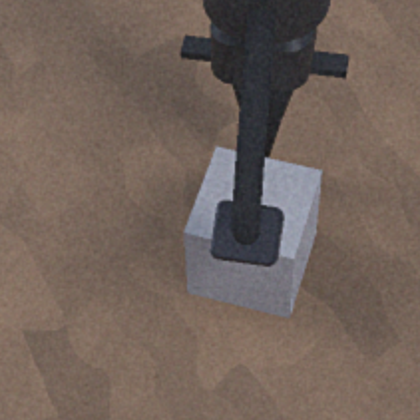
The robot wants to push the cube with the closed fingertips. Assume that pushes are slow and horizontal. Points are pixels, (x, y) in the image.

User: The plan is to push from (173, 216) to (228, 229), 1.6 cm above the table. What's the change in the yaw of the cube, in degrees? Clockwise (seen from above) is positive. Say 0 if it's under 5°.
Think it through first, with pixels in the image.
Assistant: In the image, it goes mostly right.
The center of mass is at (253, 233). Projected to the push's height, it's at (253, 247).
The push's line passes above the center of mass.
Pushing right, above the center of mass, turns it clockwise.
Answer: 8
